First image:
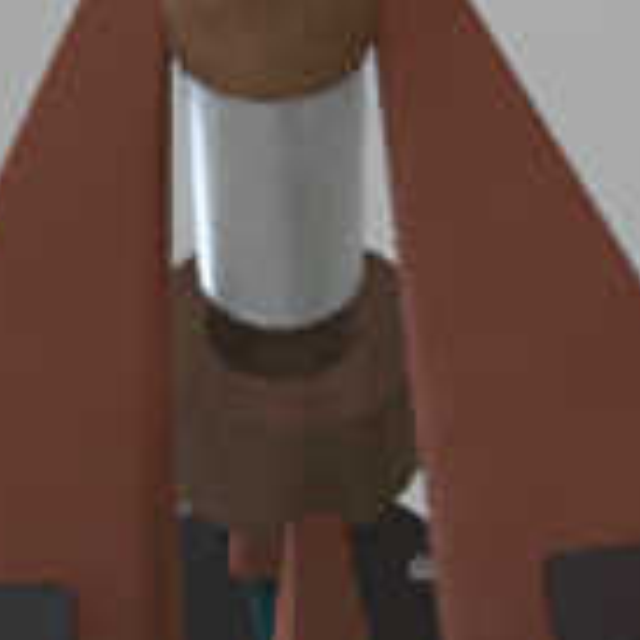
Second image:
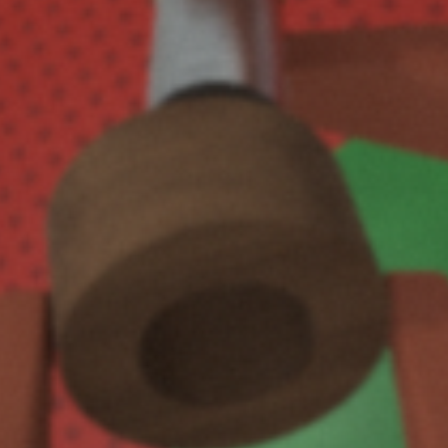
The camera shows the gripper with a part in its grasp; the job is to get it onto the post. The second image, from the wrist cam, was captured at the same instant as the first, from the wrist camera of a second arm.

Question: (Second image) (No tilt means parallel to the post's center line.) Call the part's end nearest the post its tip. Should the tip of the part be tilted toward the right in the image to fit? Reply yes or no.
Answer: yes
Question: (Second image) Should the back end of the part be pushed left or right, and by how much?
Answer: Left, 10°
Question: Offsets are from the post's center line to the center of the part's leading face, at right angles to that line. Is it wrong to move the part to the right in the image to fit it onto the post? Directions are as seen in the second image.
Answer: No
